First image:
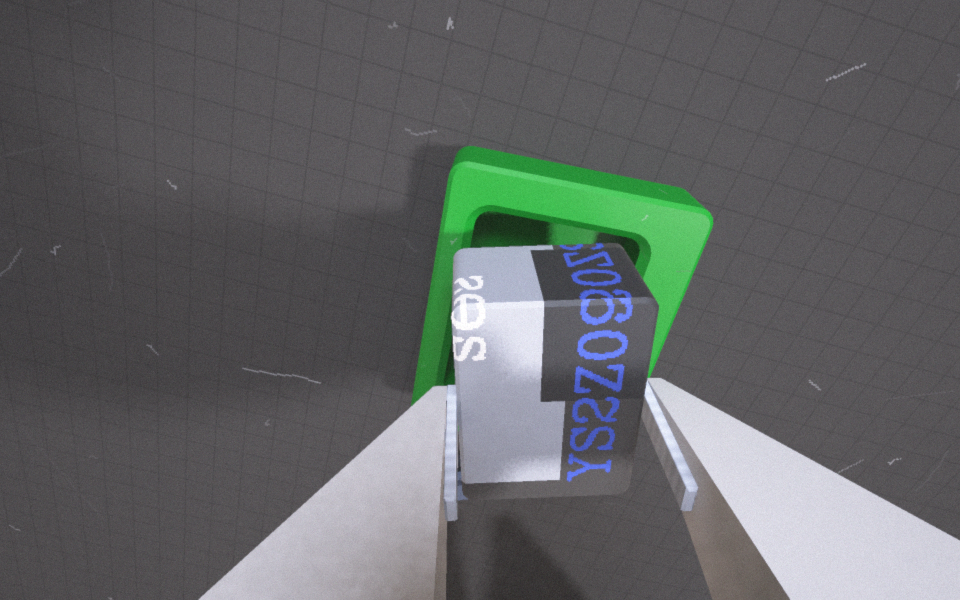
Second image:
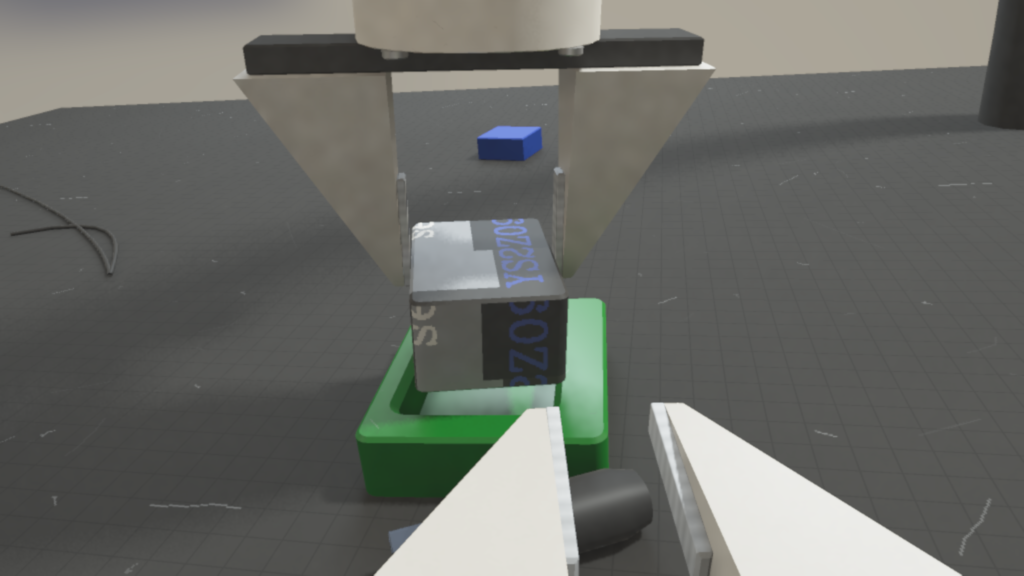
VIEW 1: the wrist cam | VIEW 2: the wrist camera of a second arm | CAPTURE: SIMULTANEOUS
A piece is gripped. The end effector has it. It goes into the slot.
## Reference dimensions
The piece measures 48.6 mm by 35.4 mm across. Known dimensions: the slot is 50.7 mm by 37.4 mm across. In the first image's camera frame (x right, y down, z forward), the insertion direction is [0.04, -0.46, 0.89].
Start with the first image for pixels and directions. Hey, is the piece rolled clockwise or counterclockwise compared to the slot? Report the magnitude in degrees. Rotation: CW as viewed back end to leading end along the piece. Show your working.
Across its leading end, its midline runs from (461, 344) to (609, 338)
Matched to the slot, that would run from (462, 331) to (606, 351)
So it's rolled about 12° counterclockwise
Answer: Counterclockwise, 12°
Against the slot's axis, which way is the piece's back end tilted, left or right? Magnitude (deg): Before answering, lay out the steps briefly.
Leading end at (535, 341)
20 mm back along its center line: (548, 400)
If it were straight, that would be at (541, 396)
The difference has a component of 6.4 px right
At about 5.16 px/mm, that's 6.4 / 5.16 = 1.2 mm
Its back end leans asin(1.2 / 20) = 3° that way, so its leading end points left
Answer: Right, 3°
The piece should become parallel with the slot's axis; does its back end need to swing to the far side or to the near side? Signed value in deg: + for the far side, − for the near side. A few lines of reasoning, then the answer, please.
Leading end at (535, 341)
20 mm back along its center line: (548, 400)
If it were straight, that would be at (541, 396)
The difference has a component of 4.1 px to the far side
At about 4.1 px/mm, that's 4.1 / 4.1 = 1.0 mm
Its back end leans asin(1.0 / 20) = 3° that way, so its leading end points to the near side
Answer: -3
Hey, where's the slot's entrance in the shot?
(534, 326)
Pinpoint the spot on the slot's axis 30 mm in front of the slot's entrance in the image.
(543, 408)
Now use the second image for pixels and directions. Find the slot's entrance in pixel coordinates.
(487, 355)
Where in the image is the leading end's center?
(484, 337)
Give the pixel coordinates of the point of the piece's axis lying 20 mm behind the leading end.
(483, 268)
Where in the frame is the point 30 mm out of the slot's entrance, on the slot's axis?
(476, 251)
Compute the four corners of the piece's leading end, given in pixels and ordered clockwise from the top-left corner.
(420, 299), (536, 293), (563, 383), (418, 393)
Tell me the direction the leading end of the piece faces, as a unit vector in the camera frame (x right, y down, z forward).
[0.00, 0.90, 0.45]
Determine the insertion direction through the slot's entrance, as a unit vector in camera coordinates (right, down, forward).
[0.07, 0.91, 0.41]
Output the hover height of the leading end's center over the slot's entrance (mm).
5.8 mm
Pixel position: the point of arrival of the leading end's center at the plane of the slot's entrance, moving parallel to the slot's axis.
(486, 356)
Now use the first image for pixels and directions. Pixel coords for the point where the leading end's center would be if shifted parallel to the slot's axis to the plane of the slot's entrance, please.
(534, 328)
